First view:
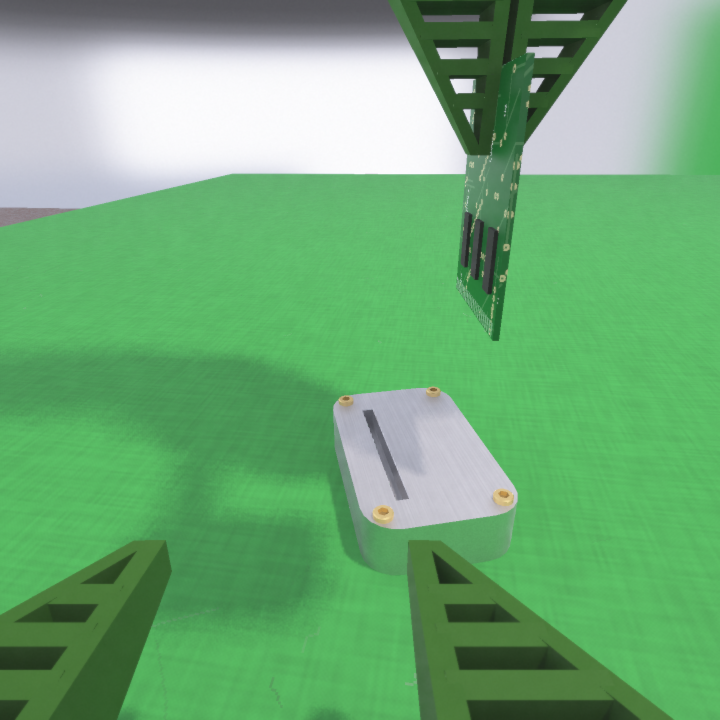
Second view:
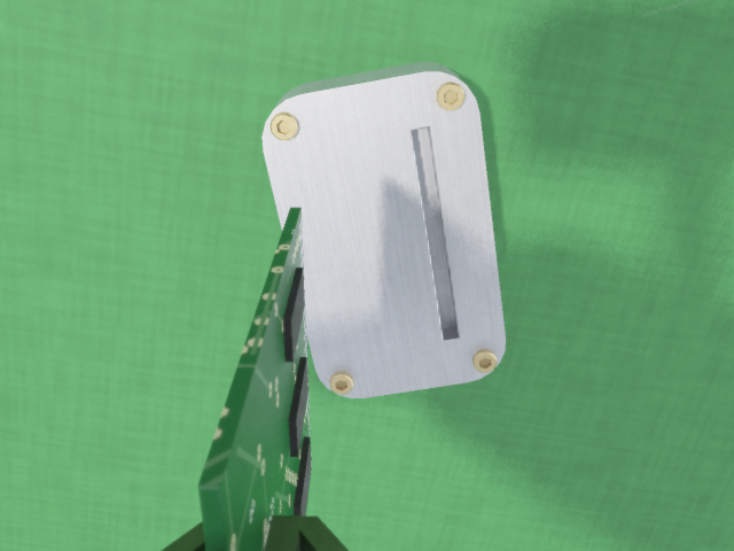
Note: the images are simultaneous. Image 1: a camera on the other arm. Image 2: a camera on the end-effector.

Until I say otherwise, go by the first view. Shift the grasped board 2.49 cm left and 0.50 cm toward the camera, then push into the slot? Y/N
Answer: No. Twist the grasped board 10° counterclockwise, as seen from its back end. Then make that move, and guide it straight in.

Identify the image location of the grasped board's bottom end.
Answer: [474, 310]

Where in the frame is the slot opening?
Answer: [382, 448]

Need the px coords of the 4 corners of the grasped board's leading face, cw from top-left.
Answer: [456, 288], [461, 288], [498, 340], [491, 340]

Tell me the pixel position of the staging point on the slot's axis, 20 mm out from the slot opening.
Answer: [383, 393]

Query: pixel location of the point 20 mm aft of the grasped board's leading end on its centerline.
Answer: [481, 238]

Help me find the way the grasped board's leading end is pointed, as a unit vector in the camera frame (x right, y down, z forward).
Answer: [0.00, 0.91, 0.42]

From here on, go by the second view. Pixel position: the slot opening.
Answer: [436, 241]

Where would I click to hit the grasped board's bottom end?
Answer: [302, 348]

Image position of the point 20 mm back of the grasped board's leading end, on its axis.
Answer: [287, 425]

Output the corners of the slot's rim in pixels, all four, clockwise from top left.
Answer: [411, 130], [429, 127], [459, 338], [443, 341]

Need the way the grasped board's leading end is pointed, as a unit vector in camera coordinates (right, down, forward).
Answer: [0.01, -0.42, 0.91]

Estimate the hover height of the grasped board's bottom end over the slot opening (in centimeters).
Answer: 4.55 cm

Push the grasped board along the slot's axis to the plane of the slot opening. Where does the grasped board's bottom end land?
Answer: [319, 246]

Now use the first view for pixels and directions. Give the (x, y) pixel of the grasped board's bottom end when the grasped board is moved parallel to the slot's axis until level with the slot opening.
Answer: [461, 444]

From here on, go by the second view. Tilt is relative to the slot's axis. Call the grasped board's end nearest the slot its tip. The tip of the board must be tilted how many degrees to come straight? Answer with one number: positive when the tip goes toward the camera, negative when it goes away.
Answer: -2°

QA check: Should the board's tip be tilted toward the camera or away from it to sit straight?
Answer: The tip should be tilted 2° away from the camera.
